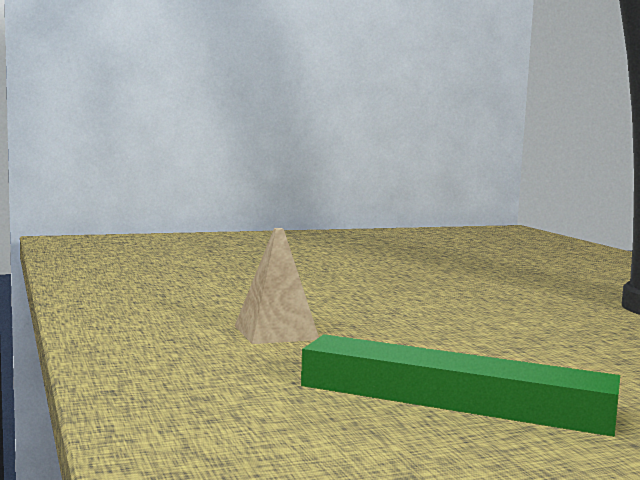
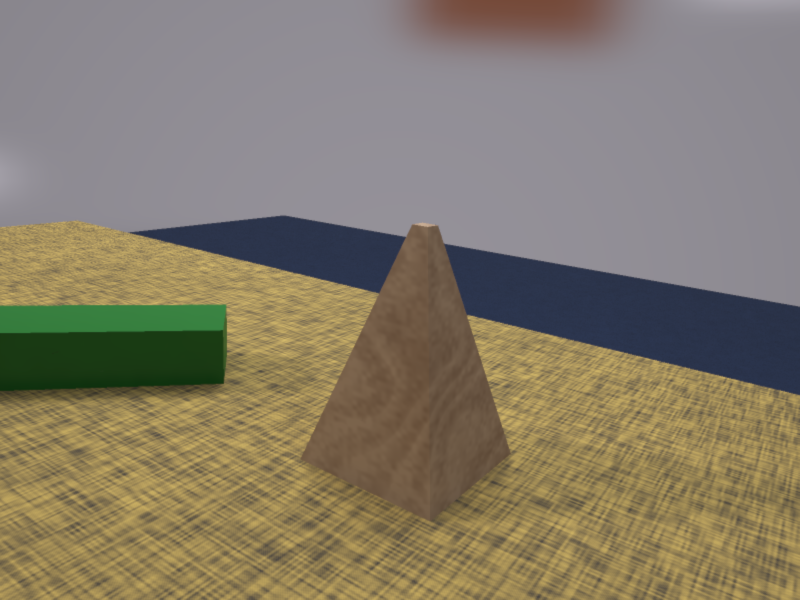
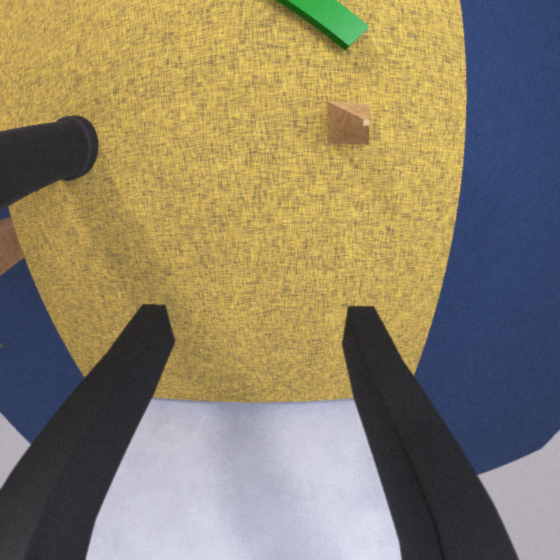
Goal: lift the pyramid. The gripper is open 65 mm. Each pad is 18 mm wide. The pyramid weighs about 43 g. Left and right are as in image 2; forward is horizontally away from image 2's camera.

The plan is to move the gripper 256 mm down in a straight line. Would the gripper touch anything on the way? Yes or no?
No
